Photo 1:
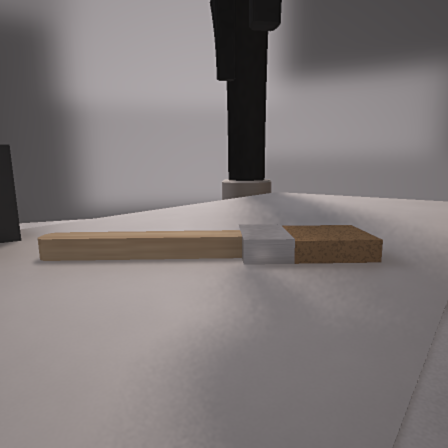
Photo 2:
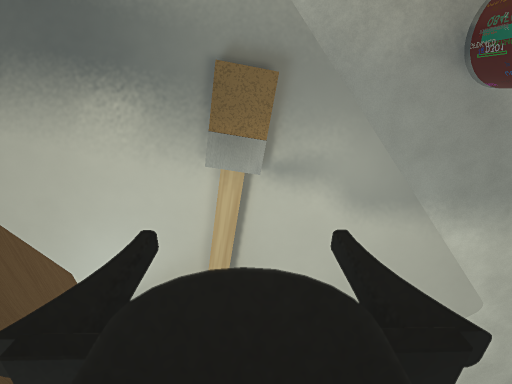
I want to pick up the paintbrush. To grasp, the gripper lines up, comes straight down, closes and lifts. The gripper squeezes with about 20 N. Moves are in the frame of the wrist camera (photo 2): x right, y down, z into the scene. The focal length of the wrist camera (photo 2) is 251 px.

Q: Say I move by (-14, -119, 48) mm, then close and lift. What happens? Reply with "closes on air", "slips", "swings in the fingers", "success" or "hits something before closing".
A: closes on air
